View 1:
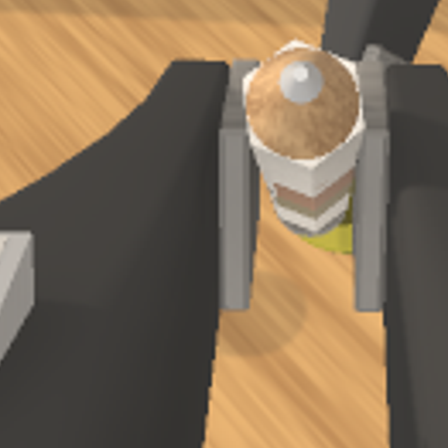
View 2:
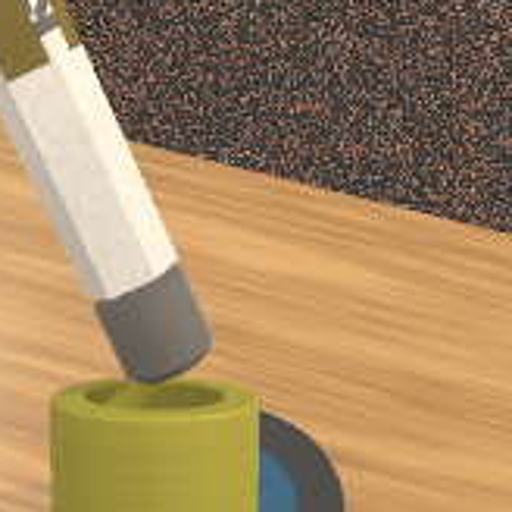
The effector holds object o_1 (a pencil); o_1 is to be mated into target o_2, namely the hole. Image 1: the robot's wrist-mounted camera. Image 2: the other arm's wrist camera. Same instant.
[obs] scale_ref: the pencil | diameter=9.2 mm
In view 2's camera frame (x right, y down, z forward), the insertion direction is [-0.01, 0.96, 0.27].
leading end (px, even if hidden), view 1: (310, 199)
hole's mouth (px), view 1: (342, 173)
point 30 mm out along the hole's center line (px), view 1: (222, 138)
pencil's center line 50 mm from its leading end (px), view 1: (307, 153)
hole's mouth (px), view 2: (154, 395)
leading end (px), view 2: (173, 365)
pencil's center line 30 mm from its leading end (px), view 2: (31, 61)
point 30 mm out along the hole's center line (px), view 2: (155, 51)
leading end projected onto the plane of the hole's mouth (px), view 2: (173, 386)
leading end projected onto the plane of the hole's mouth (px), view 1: (318, 201)
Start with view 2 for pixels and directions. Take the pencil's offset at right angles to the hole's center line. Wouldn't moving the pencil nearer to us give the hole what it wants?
Yes
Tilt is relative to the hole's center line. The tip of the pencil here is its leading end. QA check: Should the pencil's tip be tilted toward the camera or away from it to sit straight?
The tip should be tilted 8° toward the camera.
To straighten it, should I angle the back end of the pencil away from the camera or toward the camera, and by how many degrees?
Away from the camera, 8 degrees
